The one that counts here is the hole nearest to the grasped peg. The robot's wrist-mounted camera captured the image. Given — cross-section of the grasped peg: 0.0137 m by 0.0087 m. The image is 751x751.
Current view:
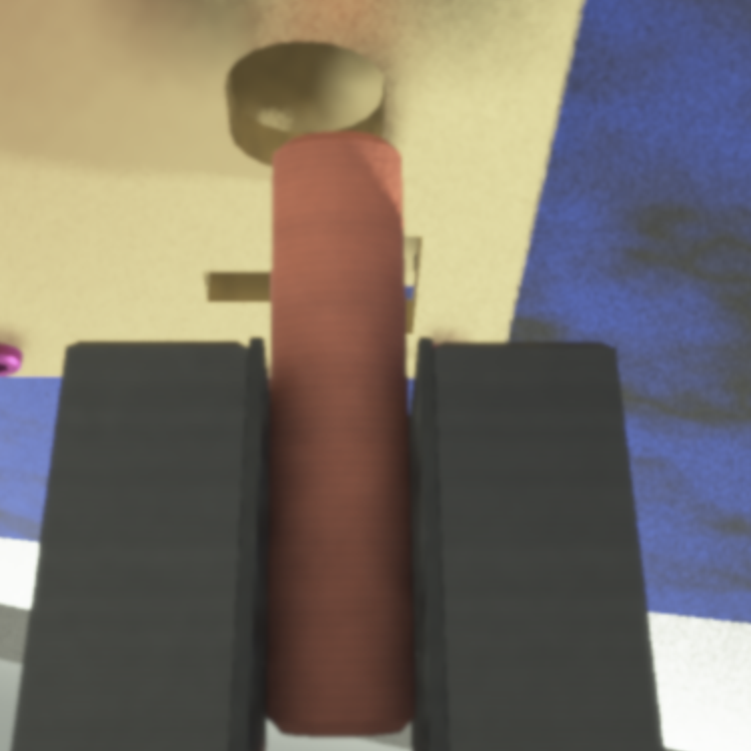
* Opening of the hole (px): (305, 110)
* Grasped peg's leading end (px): (337, 158)
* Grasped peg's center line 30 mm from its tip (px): (340, 635)
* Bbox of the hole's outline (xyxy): [224, 41, 385, 171]
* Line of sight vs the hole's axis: 56 degrees
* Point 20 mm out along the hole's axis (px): (298, 393)
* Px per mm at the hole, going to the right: 14.9
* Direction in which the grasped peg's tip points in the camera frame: [-0.01, -0.93, 0.37]
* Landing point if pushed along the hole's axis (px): (337, 136)
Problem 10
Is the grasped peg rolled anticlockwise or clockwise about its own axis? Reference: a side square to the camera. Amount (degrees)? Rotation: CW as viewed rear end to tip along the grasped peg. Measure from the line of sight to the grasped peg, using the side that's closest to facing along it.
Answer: 0 degrees
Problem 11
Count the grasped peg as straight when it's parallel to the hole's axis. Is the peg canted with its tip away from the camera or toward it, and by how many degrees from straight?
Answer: Tip toward the camera, 15°
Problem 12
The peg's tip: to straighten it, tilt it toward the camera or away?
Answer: Away, by 15°.
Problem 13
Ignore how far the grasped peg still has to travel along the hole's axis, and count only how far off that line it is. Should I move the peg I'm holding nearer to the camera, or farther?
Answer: I should move it nearer.
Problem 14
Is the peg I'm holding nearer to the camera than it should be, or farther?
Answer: It's farther than it should be.
